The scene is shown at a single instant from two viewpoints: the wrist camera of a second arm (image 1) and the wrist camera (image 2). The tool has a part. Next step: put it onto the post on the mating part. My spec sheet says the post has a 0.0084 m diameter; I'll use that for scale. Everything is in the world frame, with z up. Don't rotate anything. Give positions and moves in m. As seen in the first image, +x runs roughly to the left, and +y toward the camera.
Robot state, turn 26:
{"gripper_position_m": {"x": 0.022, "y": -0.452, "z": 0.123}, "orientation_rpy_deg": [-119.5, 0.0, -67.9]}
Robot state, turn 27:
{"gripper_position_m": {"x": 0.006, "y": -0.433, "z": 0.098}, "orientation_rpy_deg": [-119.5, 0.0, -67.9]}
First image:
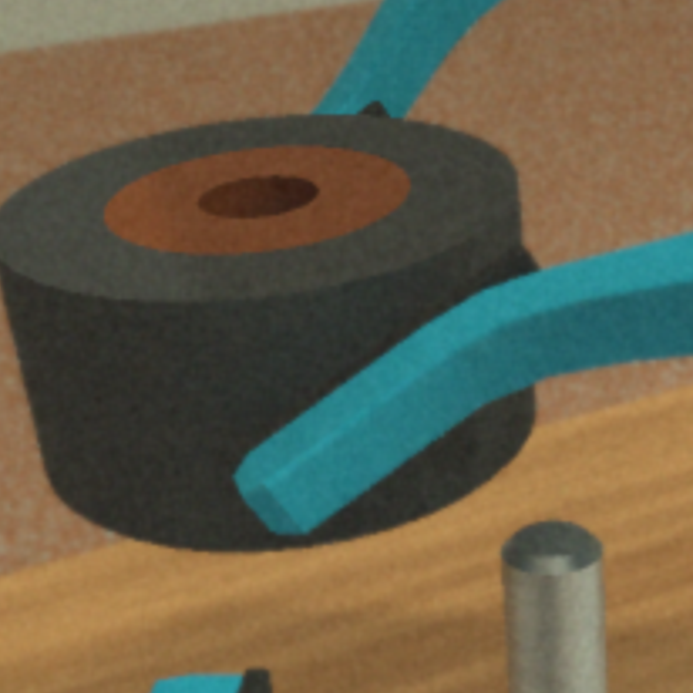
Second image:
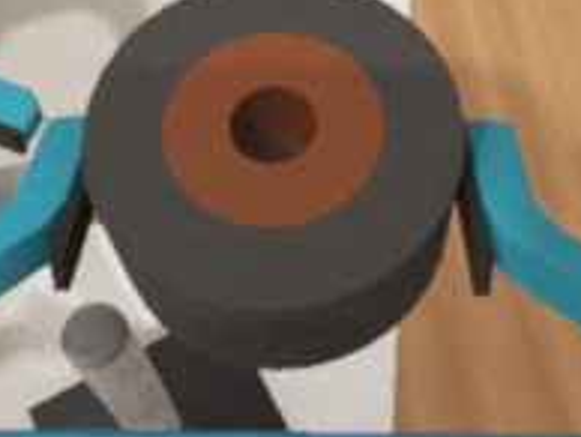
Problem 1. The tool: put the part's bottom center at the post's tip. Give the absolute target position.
{"x": -0.017, "y": -0.418, "z": 0.096}
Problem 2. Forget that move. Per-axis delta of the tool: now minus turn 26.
{"x": -0.016, "y": 0.019, "z": -0.025}
